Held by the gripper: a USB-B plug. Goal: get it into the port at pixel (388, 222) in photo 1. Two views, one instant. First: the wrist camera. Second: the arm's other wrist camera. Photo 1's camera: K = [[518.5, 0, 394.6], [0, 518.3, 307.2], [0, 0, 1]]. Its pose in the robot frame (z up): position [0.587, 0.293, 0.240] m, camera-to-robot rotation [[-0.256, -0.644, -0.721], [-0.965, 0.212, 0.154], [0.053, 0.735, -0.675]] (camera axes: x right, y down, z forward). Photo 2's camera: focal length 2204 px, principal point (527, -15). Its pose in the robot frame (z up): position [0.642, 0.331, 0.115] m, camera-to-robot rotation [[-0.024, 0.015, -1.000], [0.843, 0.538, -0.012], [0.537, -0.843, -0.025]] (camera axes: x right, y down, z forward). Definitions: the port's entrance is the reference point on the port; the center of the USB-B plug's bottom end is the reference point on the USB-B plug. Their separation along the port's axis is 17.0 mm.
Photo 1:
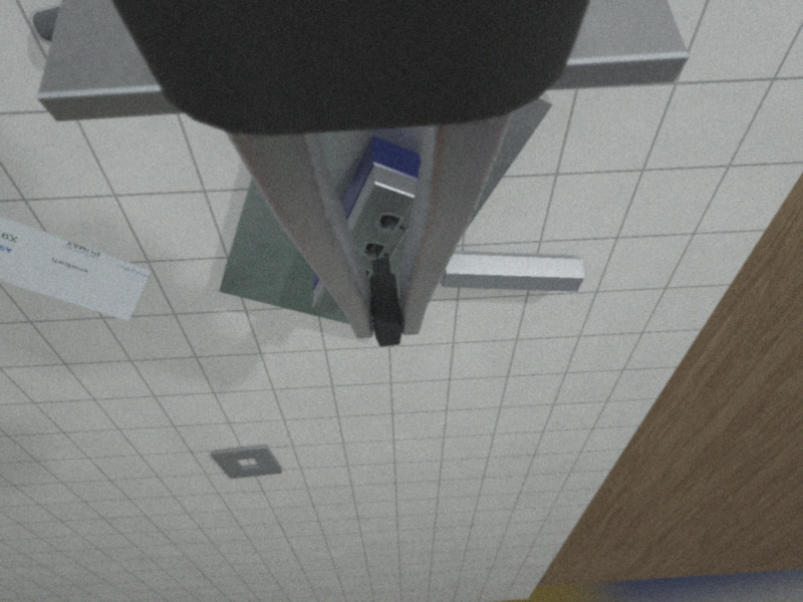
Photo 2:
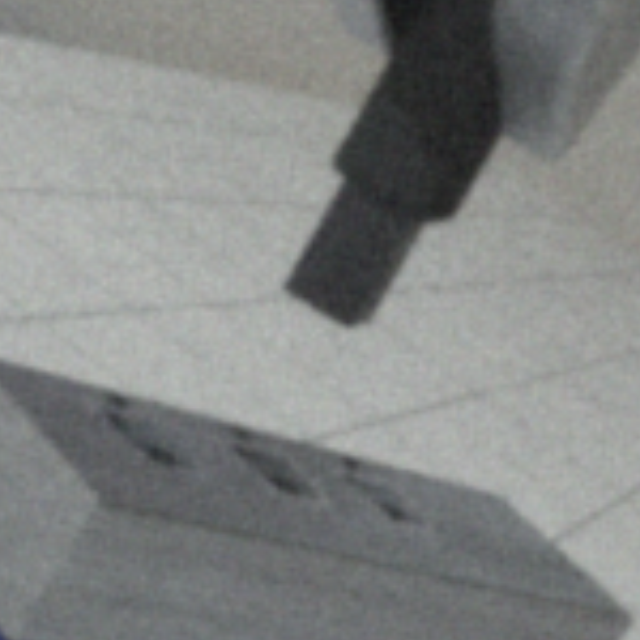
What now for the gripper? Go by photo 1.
Swing the USB-B plug's back end 2° left and 2° farther from the camera, pivoting on its tip. Turn it 27° clockwise, as seen from its back end. Move the USB-B plug 4.4 mm right and 9.1 mm closer to the camera. Then push it straight in.
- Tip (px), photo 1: (380, 264)
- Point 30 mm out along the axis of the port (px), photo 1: (391, 269)
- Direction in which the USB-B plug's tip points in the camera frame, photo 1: [-0.09, -0.71, 0.70]
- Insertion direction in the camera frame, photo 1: [-0.05, -0.74, 0.68]
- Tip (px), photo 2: (327, 307)
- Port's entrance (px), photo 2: (154, 443)
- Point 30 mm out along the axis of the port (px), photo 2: (334, 160)
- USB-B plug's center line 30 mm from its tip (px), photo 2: (487, 26)
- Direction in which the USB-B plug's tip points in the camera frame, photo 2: [-0.50, 0.87, 0.05]
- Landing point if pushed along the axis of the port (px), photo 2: (228, 461)
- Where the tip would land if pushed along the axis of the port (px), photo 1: (379, 239)
